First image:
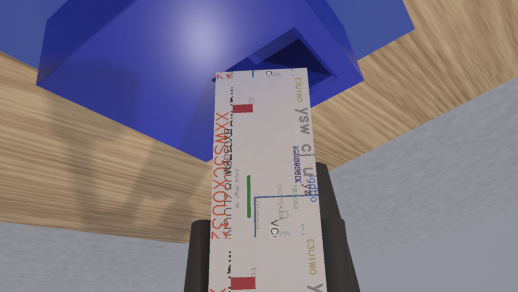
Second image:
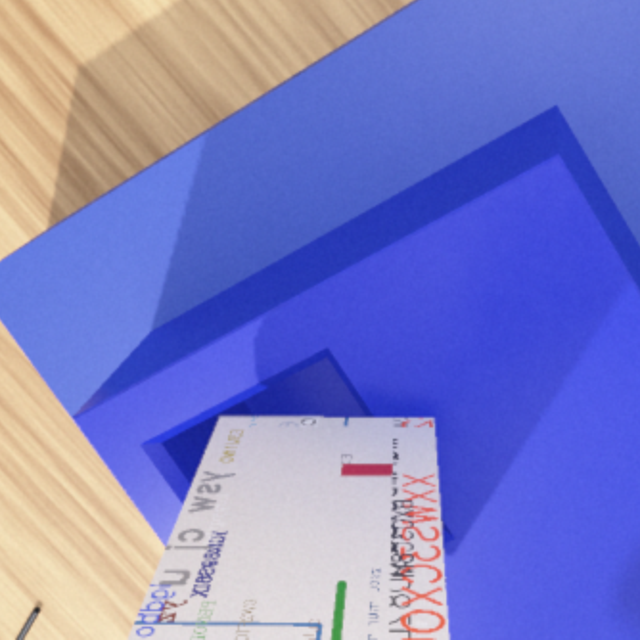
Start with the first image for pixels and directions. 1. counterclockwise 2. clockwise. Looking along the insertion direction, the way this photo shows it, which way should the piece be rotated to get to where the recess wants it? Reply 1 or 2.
1
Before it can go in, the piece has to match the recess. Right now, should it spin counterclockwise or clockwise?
counterclockwise
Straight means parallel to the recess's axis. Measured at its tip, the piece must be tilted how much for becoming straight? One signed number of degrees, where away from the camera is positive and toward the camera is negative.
+3.6°
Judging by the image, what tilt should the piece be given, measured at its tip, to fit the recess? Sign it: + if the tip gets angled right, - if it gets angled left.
-8.7°
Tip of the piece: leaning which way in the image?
Right
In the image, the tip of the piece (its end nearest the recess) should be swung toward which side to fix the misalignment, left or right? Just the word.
left
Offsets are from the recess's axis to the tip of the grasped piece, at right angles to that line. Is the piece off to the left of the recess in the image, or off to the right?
It's off to the left.
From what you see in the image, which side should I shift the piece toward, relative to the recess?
The right
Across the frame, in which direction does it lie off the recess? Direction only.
left
